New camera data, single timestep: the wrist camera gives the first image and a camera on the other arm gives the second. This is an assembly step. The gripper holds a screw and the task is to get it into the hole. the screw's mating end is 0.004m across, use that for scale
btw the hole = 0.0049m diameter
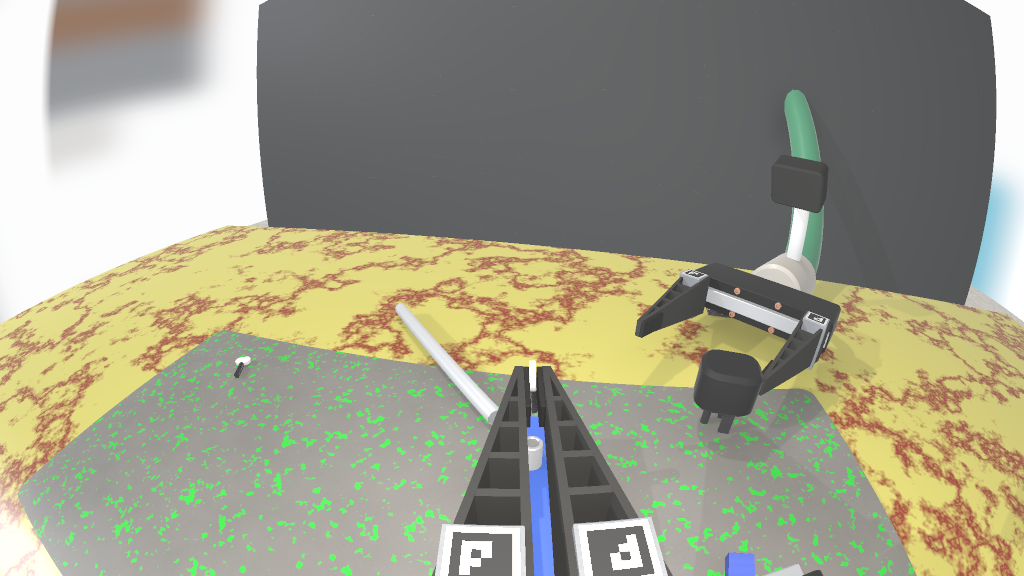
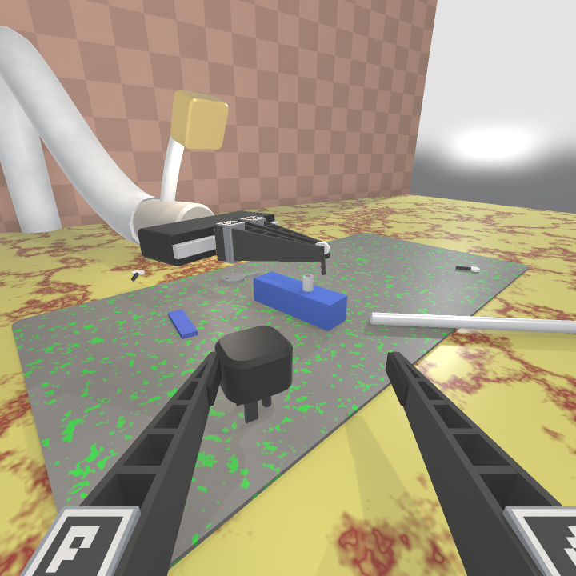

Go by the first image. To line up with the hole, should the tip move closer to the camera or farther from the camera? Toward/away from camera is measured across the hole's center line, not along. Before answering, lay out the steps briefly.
The first image: tip at (533, 409), hole at (532, 442)
The second image: tip at (323, 274), hole at (308, 275)
Let g be the gap along the axis, d the offset away from the first image's camera, and s the offset to the right in the first image
s ≈ -0.1 mm
In the first image it looks 13.1 mm out along the axis: 0.72 g + 0.7 d = 13.1
In the second image it looks 1.2 mm out along the axis: 0.94 g - 0.21 d - 0.28 s = 1.2
Solving: g = 4.4 mm, d = 14.2 mm
=> Closer

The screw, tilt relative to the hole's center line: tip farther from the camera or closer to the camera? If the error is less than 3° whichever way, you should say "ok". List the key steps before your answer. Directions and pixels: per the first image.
Tip at (533, 409)
20 mm back along its center line: (532, 374)
If it were straight, that would be at (535, 368)
The difference has a component of 5.4 px closer to the camera
At about 1.52 px/mm, that's 5.4 / 1.52 = 3.6 mm
Its top leans asin(3.6 / 20) = 10° that way, so its tip points farther from the camera
=> Farther

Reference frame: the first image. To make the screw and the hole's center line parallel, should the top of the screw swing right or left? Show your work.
Tip at (533, 409)
20 mm back along its center line: (532, 374)
If it were straight, that would be at (535, 368)
The difference has a component of 2.1 px left
At about 2.73 px/mm, that's 2.1 / 2.73 = 0.8 mm
Its top leans asin(0.8 / 20) = 2° that way, so its tip points right
=> Right
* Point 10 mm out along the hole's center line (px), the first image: (533, 422)
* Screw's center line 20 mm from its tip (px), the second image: (321, 247)
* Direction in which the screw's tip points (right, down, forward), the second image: [0.10, 0.96, 0.25]
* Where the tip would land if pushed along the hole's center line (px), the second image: (323, 280)
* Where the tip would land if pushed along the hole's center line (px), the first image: (533, 418)

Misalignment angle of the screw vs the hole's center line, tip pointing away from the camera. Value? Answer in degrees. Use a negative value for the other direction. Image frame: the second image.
-8

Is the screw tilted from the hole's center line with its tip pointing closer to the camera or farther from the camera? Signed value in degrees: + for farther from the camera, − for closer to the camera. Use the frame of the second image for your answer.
-8
